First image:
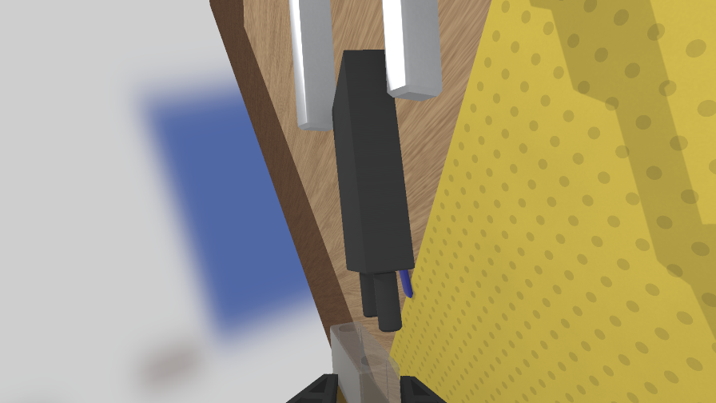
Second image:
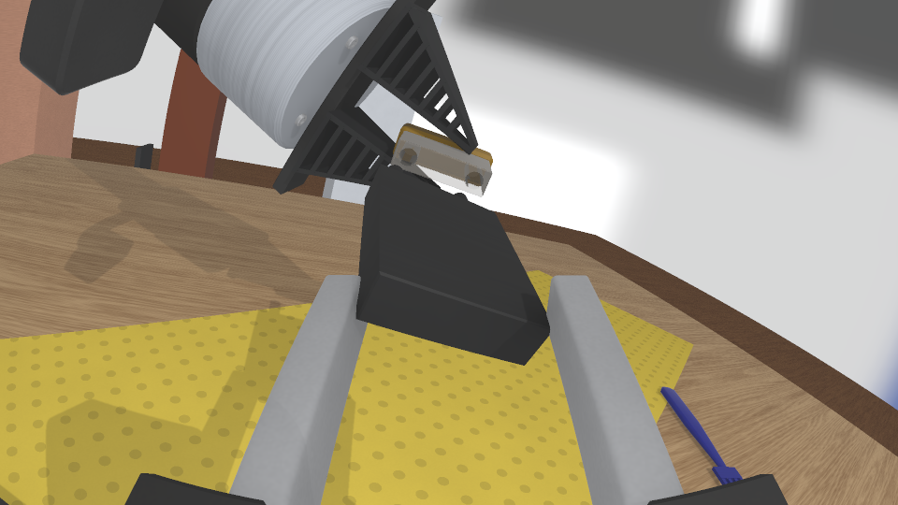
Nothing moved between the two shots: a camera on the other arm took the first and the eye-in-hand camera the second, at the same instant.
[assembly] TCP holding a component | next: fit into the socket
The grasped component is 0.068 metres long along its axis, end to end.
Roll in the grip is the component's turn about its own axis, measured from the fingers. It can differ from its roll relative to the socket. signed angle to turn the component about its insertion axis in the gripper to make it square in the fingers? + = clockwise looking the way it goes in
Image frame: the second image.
-28°
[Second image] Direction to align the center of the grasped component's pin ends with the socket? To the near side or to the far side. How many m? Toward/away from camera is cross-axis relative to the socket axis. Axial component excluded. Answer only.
0.005 m to the near side
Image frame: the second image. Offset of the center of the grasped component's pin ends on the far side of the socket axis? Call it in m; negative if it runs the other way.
+0.005
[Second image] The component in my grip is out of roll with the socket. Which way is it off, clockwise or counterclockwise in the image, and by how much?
Clockwise, by 7°.
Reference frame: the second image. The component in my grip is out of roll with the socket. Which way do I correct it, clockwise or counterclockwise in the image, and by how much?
Counterclockwise, by 7°.
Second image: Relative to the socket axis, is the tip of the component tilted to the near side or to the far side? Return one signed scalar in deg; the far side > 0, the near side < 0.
-2
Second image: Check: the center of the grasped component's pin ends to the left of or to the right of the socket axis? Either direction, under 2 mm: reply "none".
Left
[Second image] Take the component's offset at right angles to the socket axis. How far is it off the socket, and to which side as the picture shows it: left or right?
4 mm to the left
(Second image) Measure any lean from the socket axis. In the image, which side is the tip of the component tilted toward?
Left
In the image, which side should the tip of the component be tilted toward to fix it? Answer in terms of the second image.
Right
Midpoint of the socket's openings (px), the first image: (359, 342)
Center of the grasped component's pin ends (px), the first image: (380, 322)
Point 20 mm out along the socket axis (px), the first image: (354, 270)
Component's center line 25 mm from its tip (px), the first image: (371, 230)
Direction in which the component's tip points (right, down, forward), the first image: [0.10, 0.99, -0.13]
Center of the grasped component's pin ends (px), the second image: (427, 186)
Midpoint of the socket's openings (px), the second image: (441, 168)
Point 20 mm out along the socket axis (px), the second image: (439, 188)
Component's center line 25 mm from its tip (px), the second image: (435, 220)
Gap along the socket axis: 0.006 m
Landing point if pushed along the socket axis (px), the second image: (428, 180)
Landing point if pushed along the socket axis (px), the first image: (382, 342)
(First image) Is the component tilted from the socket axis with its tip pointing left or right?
Right
